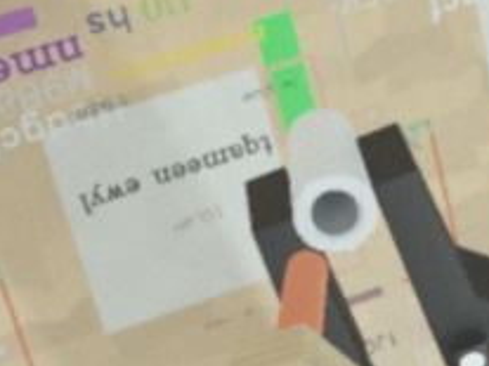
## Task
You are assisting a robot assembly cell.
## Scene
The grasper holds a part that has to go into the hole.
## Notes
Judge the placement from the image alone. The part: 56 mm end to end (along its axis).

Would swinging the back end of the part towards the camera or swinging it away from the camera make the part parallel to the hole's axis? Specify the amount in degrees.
1 degree away
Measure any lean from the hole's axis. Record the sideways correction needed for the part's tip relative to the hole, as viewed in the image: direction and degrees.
Left, 5°
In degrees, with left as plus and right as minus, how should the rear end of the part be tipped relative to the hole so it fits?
-5°
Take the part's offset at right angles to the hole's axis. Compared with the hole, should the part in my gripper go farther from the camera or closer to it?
It should go closer to the camera.
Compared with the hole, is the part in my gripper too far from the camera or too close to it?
It's too far from the camera.
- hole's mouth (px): [335, 214]
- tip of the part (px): [307, 269]
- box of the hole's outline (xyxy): [310, 191, 359, 237]
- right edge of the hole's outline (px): [359, 210]
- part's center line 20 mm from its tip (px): [299, 323]
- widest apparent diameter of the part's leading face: 40 px
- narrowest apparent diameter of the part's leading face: 37 px
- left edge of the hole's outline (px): [310, 218]
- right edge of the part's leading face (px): [327, 267]
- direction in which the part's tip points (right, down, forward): [0.09, -0.33, 0.94]
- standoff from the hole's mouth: 6.7 mm
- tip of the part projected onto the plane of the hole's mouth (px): [305, 253]
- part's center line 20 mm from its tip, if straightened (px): [313, 323]
